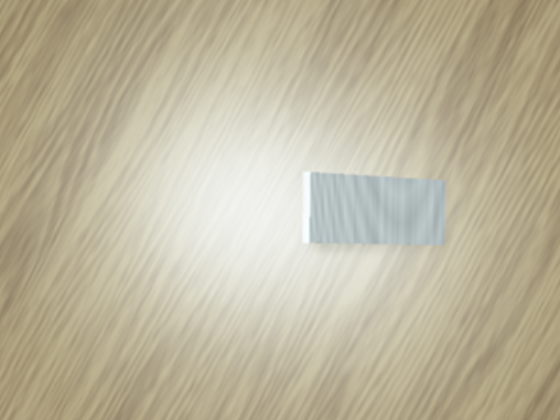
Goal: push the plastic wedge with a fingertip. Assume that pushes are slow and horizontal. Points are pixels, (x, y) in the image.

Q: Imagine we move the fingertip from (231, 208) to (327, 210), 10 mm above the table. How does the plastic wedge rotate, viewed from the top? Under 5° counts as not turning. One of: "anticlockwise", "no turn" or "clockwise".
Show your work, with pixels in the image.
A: In the image, it goes mostly right.
The center of mass is at (356, 210).
The push's line passes through the center of mass.
Pushing right, through the center of mass, slides it with almost no turn.
Answer: no turn
